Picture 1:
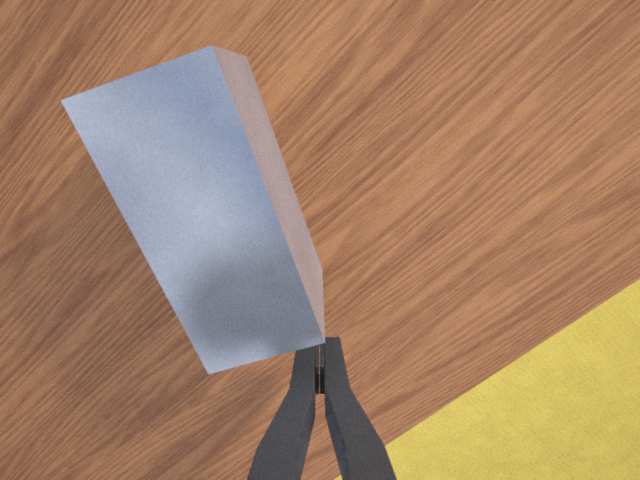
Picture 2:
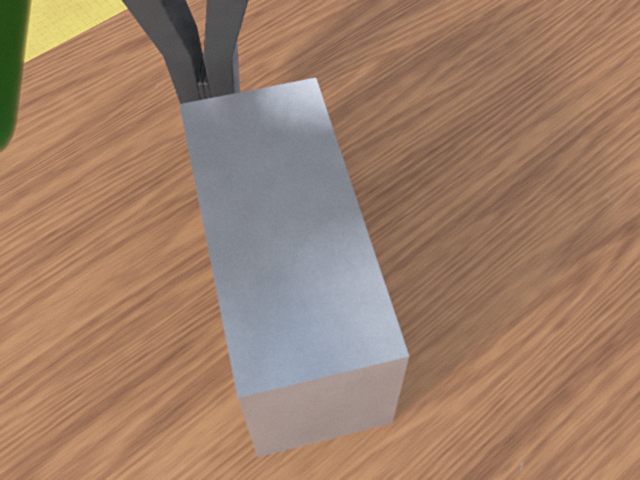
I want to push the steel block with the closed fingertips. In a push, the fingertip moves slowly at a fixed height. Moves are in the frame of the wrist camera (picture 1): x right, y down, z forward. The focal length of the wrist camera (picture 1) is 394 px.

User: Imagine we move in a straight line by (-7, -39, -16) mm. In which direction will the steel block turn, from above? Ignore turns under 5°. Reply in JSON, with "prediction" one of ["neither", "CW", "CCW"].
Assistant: {"prediction": "CCW"}
